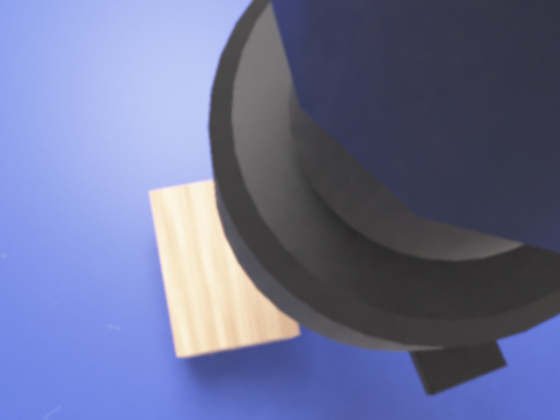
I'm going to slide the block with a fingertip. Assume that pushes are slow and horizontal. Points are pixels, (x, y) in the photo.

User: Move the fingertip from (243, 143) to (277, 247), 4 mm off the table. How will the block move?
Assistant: It slides, and turns clockwise by about 35° (seen from above).
